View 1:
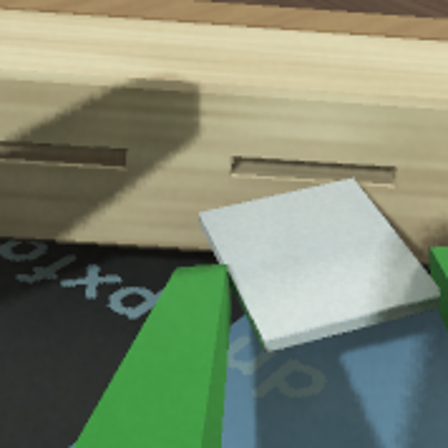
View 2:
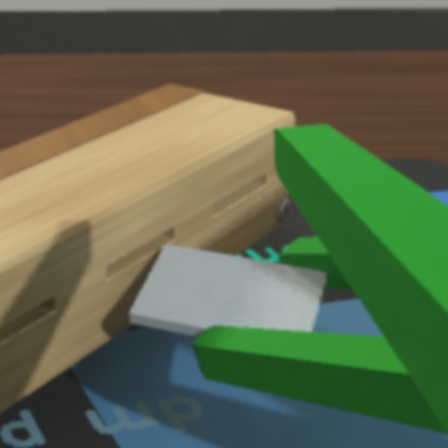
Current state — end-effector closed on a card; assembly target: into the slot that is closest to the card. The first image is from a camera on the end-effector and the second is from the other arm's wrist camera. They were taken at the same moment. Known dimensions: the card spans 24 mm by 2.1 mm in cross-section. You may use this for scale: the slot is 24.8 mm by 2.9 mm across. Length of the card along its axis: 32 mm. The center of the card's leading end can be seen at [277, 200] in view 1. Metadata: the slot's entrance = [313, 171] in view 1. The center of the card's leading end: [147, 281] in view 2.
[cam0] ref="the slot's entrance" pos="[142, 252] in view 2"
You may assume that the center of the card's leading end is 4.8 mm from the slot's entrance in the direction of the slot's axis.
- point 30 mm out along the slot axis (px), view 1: [327, 279]
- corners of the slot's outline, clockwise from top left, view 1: [232, 157], [396, 168], [393, 185], [231, 174]
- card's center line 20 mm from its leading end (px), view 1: [323, 272]
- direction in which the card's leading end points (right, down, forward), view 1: [-0.30, -0.48, 0.82]
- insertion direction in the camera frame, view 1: [-0.02, -0.48, 0.88]
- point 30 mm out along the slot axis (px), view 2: [281, 297]
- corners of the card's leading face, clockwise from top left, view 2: [164, 244], [164, 252], [128, 322], [128, 312]
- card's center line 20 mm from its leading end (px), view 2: [251, 300]
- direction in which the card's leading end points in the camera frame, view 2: [-0.92, -0.12, 0.37]
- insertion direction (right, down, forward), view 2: [-0.77, -0.18, 0.60]
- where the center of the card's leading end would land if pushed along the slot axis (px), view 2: [126, 274]
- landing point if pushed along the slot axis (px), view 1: [276, 185]
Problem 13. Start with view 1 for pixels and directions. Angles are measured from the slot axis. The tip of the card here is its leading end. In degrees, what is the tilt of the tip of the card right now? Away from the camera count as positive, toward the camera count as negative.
-3°
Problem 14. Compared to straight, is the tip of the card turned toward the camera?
Yes
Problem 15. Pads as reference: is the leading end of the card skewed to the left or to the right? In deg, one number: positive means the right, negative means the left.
-16
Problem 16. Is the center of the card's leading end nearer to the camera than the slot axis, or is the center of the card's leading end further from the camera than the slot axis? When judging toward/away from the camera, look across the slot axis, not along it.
further
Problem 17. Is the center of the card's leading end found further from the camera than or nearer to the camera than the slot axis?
further
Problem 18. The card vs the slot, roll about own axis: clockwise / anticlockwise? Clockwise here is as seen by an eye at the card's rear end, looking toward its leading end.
anticlockwise
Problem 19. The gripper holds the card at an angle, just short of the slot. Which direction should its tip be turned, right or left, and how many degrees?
Right, 16 degrees
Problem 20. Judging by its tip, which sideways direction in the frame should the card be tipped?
Right
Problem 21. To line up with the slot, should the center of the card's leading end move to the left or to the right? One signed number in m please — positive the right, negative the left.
0.0059
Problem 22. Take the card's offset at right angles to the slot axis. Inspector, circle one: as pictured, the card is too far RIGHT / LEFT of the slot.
Left
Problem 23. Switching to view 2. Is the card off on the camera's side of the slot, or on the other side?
the camera's side
